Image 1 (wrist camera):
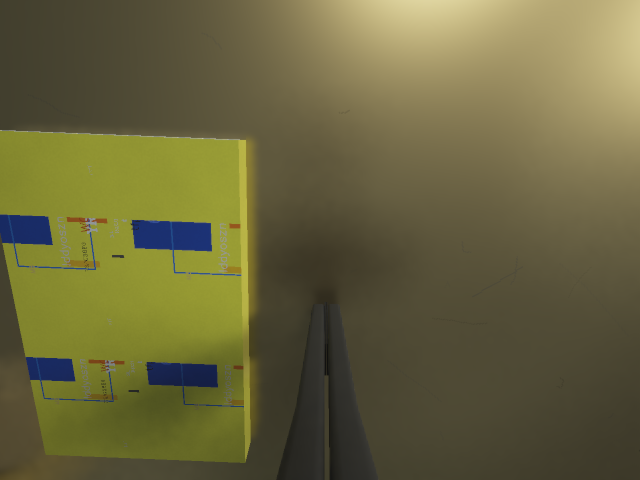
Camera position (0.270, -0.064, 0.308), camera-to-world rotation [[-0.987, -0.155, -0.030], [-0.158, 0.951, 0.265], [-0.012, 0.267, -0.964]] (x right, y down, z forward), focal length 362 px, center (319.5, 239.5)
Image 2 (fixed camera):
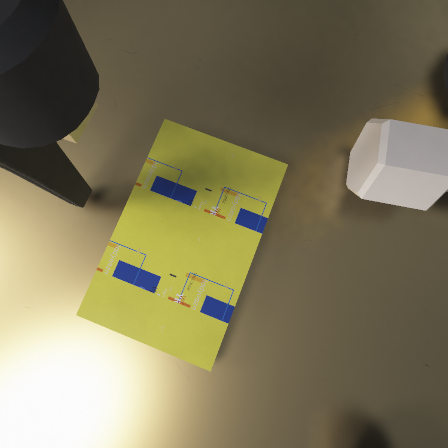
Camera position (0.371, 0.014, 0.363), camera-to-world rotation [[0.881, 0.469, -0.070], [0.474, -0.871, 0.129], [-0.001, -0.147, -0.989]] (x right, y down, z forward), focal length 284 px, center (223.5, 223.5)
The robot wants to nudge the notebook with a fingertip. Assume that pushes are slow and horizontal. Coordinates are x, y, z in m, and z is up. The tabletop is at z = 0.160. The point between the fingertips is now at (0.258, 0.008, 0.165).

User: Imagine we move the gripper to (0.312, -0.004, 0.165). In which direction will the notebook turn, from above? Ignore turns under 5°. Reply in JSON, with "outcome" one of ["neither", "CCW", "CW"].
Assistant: {"outcome": "CCW"}

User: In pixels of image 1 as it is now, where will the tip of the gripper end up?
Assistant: (204, 269)

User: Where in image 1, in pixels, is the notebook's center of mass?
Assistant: (137, 311)

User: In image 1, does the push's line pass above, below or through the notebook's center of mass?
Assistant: Above it
